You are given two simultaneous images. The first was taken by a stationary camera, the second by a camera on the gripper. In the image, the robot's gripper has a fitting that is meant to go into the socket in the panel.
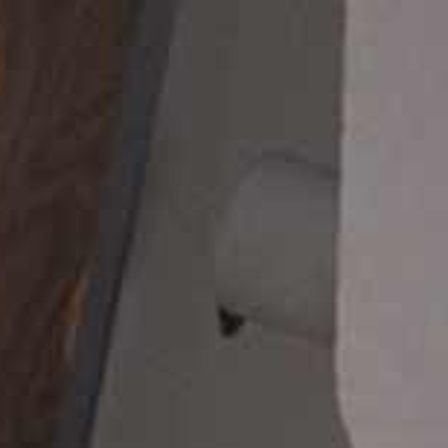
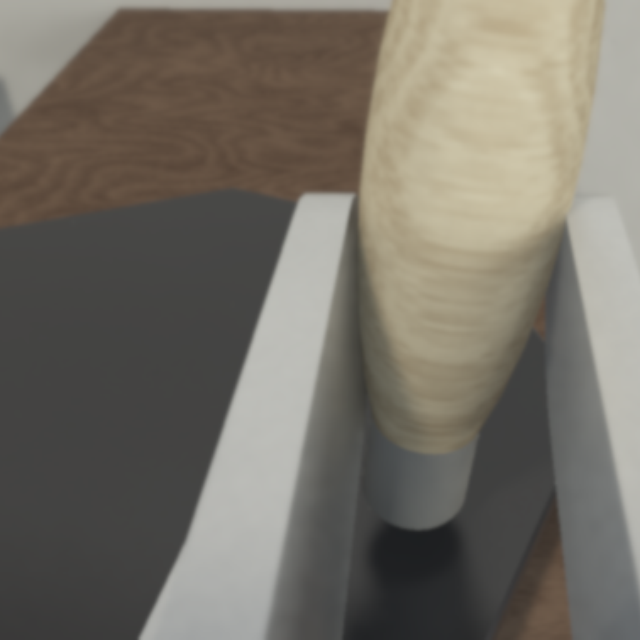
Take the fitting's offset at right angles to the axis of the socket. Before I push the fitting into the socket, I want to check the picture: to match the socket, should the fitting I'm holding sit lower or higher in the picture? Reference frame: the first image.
lower
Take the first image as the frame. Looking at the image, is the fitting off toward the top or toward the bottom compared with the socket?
It's off toward the top of the image.
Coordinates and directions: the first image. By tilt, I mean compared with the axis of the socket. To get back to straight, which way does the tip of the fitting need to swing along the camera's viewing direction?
Toward the camera
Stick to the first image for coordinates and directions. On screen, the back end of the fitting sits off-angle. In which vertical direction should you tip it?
Up
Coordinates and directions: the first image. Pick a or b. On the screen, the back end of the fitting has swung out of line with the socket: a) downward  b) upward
a
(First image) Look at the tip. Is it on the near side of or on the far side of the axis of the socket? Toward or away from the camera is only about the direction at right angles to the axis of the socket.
near side
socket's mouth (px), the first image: (248, 256)
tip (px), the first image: (249, 230)
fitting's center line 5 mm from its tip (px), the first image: (322, 254)
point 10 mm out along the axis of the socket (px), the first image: (395, 295)
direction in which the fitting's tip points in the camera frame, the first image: [-0.87, -0.33, 0.36]
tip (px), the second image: (413, 490)
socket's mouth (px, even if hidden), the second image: (303, 445)
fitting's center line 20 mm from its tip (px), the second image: (441, 331)
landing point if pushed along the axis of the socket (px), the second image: (413, 517)
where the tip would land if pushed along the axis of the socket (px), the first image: (191, 215)
